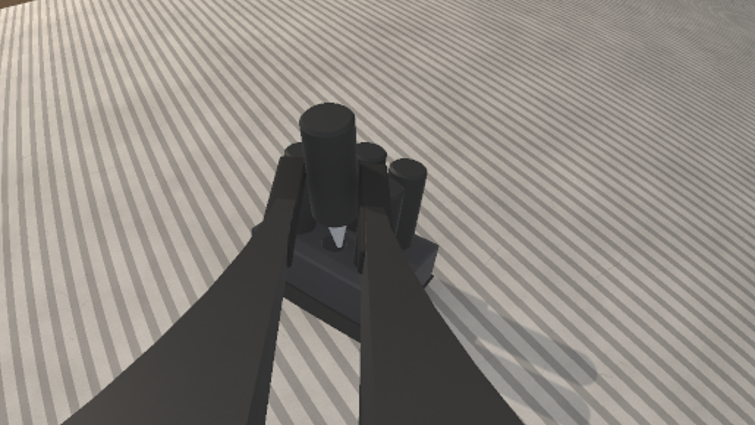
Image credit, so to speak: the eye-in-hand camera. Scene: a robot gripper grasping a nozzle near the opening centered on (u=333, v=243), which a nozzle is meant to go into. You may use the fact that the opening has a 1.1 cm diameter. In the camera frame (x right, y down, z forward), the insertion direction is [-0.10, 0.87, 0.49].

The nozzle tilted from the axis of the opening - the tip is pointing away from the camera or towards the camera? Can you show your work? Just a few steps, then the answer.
If it were straight, the nozzle would be seen about 50° from end-on
It's seen about 39° from end-on
Its rear end leans 50 - 39 = 11° towards the camera, so its tip points away from the camera
=> Away
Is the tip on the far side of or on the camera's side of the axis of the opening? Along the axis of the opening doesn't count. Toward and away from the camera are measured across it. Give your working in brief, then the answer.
Tip at (339, 245), opening at (333, 243)
Gap along the axis ≈ 26.8 mm
Pushed straight in, it lands at (332, 299)
Its miss has a component of 56.0 px towards the camera
Scale that way ≈ 1.68 px/mm
Offset = 56.0 / 1.68 = 33.3 mm
=> Camera's side
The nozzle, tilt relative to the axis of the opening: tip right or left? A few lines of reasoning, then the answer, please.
Tip at (339, 245)
50 mm back along its center line: (328, 131)
If it were straight, that would be at (355, 113)
The difference has a component of 24.4 px left
At about 3.51 px/mm, that's 24.4 / 3.51 = 7.0 mm
Its rear end leans asin(7.0 / 50) = 8° that way, so its tip points right
=> Right
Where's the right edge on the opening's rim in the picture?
(346, 244)
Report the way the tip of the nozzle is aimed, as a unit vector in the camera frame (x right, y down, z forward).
[0.06, 0.76, 0.64]
